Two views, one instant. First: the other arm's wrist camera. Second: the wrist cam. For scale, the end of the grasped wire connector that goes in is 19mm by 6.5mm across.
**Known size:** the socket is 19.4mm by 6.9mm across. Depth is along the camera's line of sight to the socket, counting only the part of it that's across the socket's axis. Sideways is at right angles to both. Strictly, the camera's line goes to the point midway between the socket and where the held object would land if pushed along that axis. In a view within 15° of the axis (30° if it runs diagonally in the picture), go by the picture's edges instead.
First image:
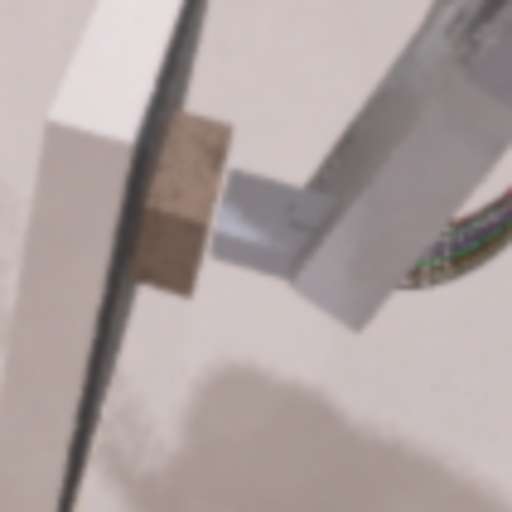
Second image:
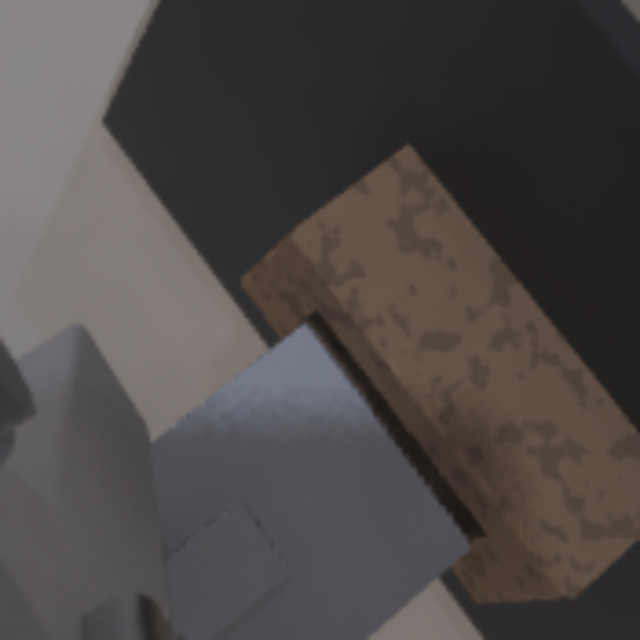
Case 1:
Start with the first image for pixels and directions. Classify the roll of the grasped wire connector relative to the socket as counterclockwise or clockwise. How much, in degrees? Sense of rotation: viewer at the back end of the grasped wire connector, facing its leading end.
0 degrees

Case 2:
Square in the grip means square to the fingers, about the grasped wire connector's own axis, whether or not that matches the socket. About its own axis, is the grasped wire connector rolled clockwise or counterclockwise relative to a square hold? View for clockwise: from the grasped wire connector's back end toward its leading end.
counterclockwise

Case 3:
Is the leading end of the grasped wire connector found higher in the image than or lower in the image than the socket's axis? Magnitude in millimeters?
0.1 mm lower

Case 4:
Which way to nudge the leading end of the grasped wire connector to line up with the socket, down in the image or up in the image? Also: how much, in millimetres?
0.1 mm up
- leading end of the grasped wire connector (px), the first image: (219,211)
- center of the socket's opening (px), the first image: (214,209)
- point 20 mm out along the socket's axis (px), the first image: (321,240)
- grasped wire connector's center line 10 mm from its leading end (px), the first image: (273,226)
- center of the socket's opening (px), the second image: (387,426)
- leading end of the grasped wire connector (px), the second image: (376,436)
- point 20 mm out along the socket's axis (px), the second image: (177,598)
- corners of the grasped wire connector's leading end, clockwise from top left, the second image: (286,336), (307,321), (475,544), (444,549)
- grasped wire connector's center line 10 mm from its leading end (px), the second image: (274,520)
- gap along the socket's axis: 1.1 mm
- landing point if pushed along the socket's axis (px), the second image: (387,427)
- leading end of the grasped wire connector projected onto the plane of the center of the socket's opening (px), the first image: (214,209)
